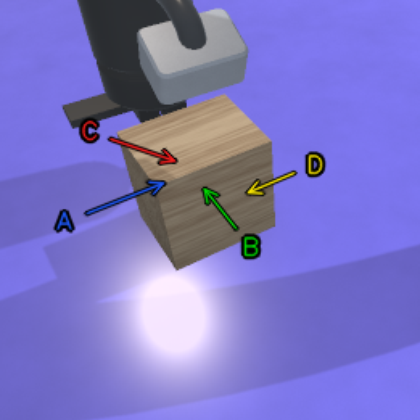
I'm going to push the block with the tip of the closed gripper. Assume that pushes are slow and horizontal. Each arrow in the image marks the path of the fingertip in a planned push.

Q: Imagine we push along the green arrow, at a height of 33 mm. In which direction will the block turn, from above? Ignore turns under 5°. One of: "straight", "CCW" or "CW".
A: straight
